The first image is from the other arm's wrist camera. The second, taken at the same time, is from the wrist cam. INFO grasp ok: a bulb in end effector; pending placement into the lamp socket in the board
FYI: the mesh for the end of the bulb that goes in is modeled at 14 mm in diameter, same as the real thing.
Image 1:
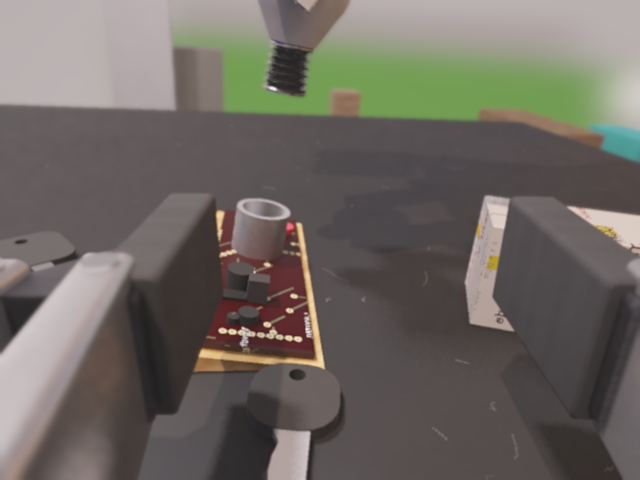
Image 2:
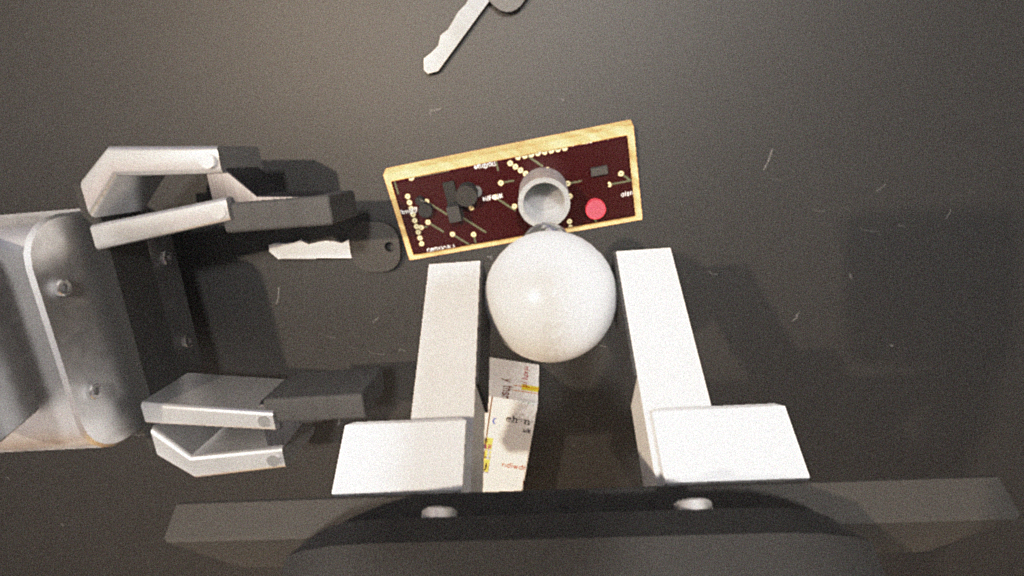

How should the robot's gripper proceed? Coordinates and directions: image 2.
It's lined up and straight, so push it straight in.
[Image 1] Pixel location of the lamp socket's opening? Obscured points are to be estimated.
[264, 208]
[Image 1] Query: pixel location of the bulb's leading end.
[284, 91]
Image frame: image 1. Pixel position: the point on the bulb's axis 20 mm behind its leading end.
[296, 21]
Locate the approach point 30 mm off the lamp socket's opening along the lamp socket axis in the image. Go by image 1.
[279, 121]
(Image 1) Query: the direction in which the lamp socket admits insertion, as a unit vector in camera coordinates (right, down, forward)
[-0.21, 0.89, 0.40]
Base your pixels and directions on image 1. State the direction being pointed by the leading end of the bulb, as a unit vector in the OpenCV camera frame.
[-0.21, 0.89, 0.40]
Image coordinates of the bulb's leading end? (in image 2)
[546, 244]
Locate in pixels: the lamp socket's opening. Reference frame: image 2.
[544, 203]
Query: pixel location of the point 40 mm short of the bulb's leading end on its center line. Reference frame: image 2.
[551, 315]
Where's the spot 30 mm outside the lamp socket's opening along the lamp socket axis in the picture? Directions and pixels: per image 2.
[545, 233]
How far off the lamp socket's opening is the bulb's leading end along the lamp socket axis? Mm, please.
39 mm
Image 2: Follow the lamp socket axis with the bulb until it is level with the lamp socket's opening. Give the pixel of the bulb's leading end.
[544, 203]
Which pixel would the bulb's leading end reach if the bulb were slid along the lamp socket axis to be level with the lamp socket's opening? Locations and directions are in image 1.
[264, 208]
